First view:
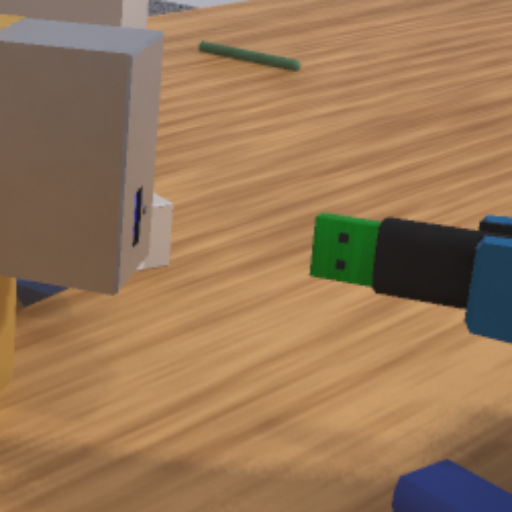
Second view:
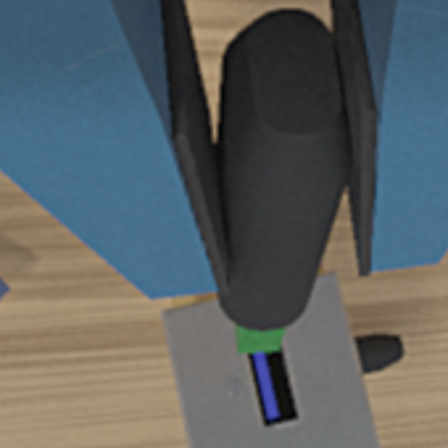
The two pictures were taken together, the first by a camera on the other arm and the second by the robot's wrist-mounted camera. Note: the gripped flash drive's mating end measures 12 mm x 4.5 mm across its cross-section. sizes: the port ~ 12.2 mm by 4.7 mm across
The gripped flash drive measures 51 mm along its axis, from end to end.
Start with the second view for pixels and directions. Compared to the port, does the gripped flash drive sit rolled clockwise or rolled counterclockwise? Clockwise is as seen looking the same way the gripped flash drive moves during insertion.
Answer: clockwise

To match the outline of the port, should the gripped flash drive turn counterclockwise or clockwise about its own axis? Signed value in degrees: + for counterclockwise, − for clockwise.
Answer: 6

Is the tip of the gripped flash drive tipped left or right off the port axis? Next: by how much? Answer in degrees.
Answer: left, 7 degrees

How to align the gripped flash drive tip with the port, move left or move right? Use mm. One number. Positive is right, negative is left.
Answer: 0

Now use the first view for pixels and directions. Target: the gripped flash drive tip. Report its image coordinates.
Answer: (315, 244)

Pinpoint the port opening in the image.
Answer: (137, 217)

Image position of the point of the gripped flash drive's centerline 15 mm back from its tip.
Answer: (395, 257)

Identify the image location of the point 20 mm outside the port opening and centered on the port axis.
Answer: (235, 232)

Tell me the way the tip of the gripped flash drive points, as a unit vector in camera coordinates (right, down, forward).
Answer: [-0.86, -0.15, 0.50]

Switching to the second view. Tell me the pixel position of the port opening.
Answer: (271, 379)

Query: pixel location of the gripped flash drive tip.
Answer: (252, 297)

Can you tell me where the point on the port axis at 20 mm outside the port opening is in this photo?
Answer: (261, 337)

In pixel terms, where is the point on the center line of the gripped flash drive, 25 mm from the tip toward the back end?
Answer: (268, 209)

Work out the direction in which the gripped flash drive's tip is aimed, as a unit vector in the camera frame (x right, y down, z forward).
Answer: [-0.06, 0.35, 0.94]

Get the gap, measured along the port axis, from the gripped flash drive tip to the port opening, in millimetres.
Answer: 35 mm

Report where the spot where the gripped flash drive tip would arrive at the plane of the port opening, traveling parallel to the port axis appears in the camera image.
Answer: (271, 379)

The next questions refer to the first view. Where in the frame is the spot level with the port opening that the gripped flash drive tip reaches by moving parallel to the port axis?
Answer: (137, 216)
